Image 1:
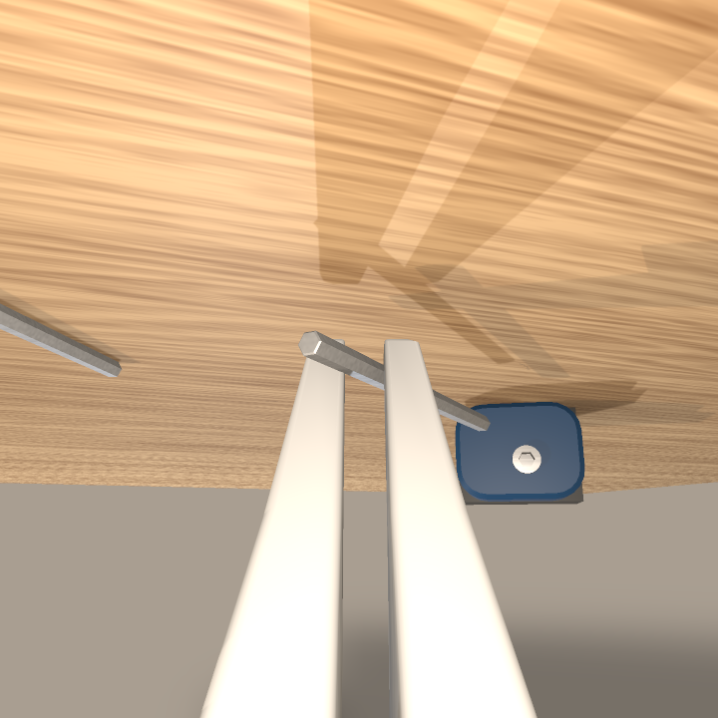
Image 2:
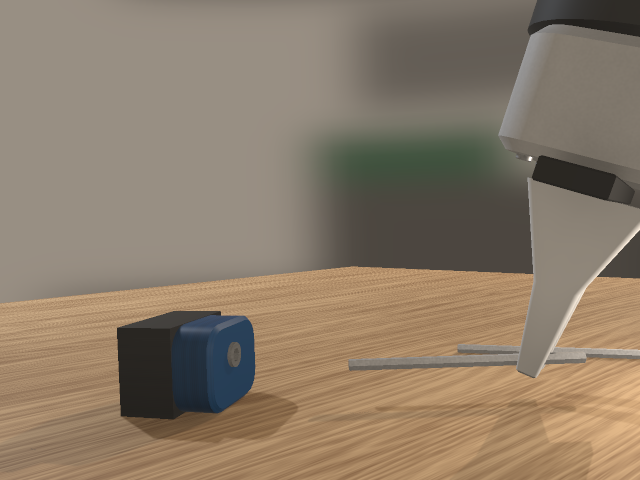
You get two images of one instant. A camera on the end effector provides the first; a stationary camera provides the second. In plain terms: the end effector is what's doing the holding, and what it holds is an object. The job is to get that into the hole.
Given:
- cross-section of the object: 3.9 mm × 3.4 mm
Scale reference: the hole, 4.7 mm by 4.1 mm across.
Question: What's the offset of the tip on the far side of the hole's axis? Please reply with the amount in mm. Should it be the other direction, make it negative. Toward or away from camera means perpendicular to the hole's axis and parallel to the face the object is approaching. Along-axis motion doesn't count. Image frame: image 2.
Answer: 11.7

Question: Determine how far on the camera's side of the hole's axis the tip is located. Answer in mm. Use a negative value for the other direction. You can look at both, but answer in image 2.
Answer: -11.7

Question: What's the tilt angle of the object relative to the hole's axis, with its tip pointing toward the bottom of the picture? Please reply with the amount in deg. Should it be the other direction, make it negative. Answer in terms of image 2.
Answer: 3

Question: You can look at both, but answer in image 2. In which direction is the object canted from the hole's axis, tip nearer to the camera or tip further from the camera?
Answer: nearer

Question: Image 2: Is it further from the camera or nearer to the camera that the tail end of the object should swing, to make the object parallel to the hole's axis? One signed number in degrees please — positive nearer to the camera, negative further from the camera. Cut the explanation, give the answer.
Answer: 16
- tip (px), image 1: [482, 423]
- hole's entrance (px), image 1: [526, 459]
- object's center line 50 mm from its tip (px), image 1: [393, 382]
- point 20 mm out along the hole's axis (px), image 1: [528, 450]
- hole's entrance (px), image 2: [236, 354]
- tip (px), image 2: [348, 364]
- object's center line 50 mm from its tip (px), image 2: [500, 359]
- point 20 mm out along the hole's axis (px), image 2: [294, 356]
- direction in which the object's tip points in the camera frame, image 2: [-1.00, 0.03, 0.00]
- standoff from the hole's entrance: 35.1 mm
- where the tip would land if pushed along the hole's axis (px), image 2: [249, 361]
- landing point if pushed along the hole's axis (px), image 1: [487, 443]

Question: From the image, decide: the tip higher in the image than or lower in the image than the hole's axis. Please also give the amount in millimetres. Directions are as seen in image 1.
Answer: higher, 4.9 mm

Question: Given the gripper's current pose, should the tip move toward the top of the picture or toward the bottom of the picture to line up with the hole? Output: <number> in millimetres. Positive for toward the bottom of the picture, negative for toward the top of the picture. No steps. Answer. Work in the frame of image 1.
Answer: 4.9
